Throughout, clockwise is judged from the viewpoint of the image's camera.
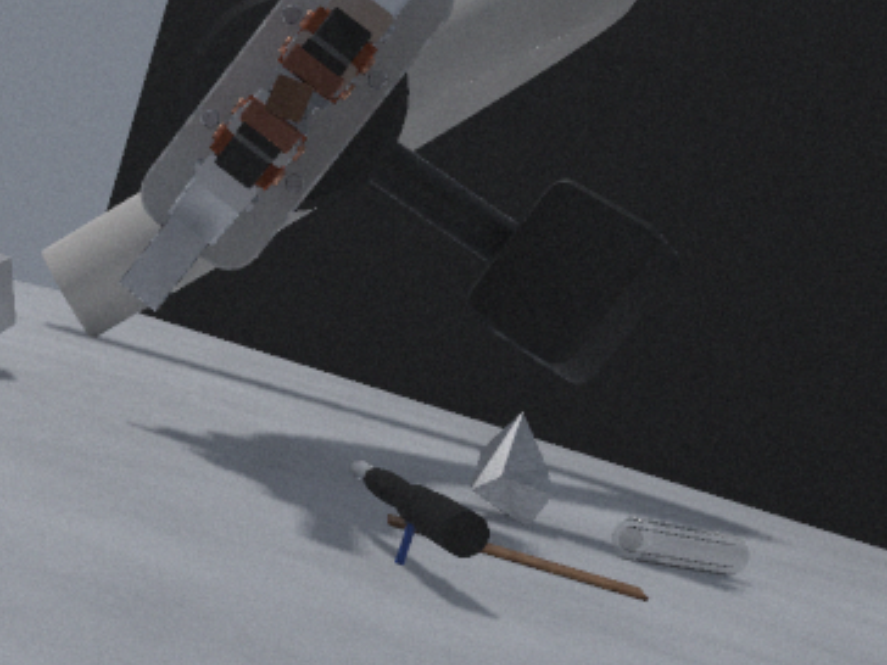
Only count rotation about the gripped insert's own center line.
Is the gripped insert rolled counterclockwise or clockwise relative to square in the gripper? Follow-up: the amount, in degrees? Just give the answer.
counterclockwise, 15.8°
